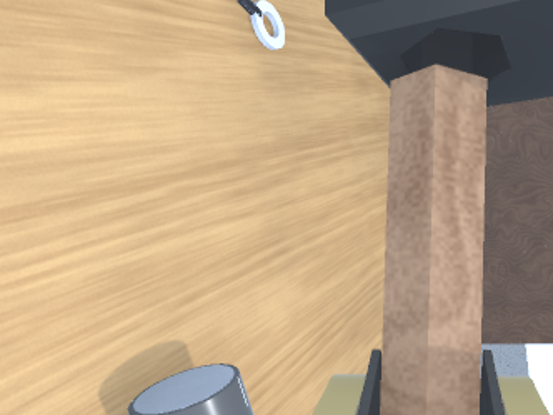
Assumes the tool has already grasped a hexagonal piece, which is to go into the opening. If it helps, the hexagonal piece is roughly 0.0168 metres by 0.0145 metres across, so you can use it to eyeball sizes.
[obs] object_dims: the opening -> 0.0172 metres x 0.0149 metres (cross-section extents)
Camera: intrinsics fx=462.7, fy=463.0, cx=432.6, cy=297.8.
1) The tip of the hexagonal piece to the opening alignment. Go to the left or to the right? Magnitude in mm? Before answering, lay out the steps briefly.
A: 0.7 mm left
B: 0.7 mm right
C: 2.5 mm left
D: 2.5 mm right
Tip at (440, 91), opening at (457, 63)
Gap along the axis ≈ 2.3 mm
Pushed straight in, it lands at (440, 77)
Its miss has a component of 16.1 px to the left
Scale that way ≈ 6.45 px/mm
Offset = 16.1 / 6.45 = 2.5 mm
Answer: D
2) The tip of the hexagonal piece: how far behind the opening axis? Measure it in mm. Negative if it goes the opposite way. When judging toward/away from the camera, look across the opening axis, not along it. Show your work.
Tip at (440, 91), opening at (457, 63)
Gap along the axis ≈ 2.3 mm
Pushed straight in, it lands at (440, 77)
Its miss has a component of 13.8 px away from the viewer
Scale that way ≈ 3.52 px/mm
Offset = 13.8 / 3.52 = 3.9 mm
Answer: 3.9
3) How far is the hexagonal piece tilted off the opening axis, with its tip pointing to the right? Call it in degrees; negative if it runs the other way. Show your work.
Tip at (440, 91)
30 mm back along its center line: (435, 279)
If it were straight, that would be at (439, 279)
The difference has a component of 3.5 px to the left
At about 6.41 px/mm, that's 3.5 / 6.41 = 0.5 mm
Its back end leans asin(0.5 / 30) = 1° that way, so its tip points to the right
Answer: 1
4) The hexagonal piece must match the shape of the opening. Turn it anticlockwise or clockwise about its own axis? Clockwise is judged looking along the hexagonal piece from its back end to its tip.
anticlockwise
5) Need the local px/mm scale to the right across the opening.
6.6
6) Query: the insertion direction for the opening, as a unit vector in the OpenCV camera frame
[0.01, -1.00, 0.05]
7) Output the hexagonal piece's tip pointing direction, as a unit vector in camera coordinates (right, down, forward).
[0.03, -1.00, 0.05]
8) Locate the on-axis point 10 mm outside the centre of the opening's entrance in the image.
(456, 128)
